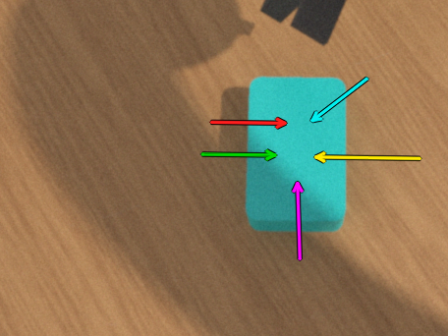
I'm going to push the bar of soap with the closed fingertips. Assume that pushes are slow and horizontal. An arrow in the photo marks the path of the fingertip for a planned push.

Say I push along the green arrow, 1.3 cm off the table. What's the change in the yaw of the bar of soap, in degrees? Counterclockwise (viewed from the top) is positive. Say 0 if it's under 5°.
0
